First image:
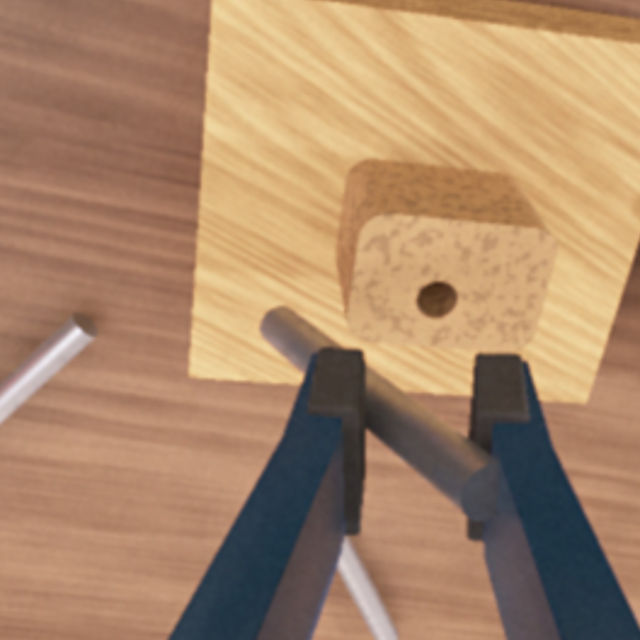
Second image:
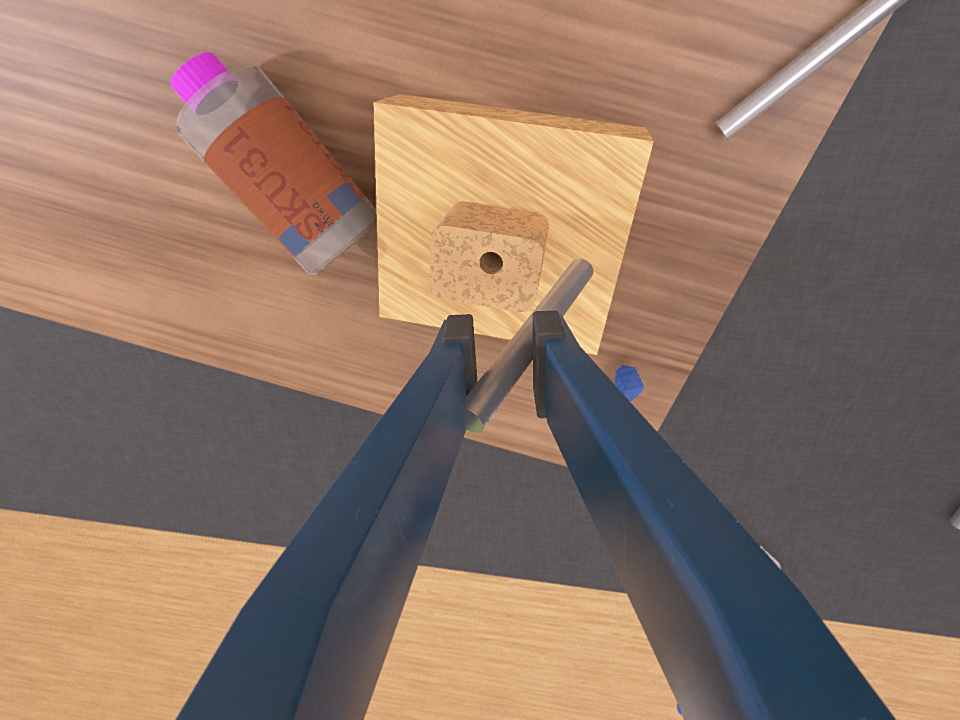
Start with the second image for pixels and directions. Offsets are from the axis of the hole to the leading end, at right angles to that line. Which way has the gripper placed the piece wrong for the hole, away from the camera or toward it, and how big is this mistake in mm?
Toward the camera, 7.8 mm.
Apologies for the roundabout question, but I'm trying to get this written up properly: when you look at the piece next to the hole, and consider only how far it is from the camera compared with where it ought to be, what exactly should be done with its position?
Move it farther from the camera
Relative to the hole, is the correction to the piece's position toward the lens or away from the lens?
Away from the lens
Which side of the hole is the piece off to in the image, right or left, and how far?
Right, 31.2 mm
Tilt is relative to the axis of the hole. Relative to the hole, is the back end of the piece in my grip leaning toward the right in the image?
No
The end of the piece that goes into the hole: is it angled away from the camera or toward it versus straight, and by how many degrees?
Toward the camera, 14°
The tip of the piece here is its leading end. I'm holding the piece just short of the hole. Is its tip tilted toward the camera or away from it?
Toward the camera.
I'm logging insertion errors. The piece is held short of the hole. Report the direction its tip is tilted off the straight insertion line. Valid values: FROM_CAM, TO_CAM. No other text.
TO_CAM
